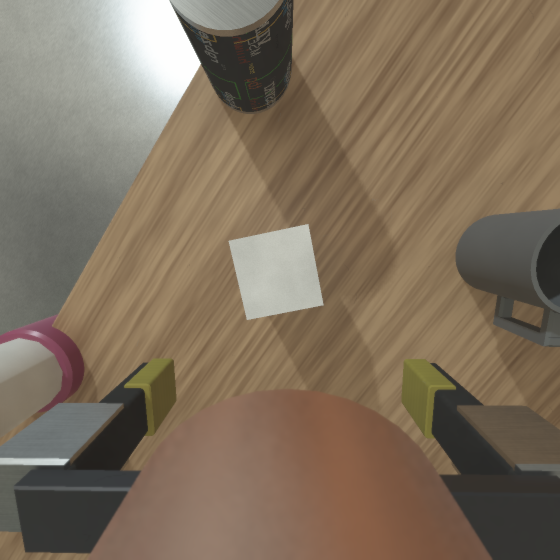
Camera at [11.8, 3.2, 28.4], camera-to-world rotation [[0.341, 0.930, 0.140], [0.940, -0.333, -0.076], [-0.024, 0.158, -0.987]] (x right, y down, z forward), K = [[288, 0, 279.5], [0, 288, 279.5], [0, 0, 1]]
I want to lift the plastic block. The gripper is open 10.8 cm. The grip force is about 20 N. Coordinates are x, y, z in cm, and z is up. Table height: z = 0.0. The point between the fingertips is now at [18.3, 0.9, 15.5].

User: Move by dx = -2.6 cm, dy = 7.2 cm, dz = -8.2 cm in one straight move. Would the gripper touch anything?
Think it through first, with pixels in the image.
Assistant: Path of the gripper's tip: [287, 380] to [368, 262]
Height above the table: 15.5 cm to 7.3 cm
After 10.3 cm, a finger hits the plastic block at [285, 254].
Answer: Yes.
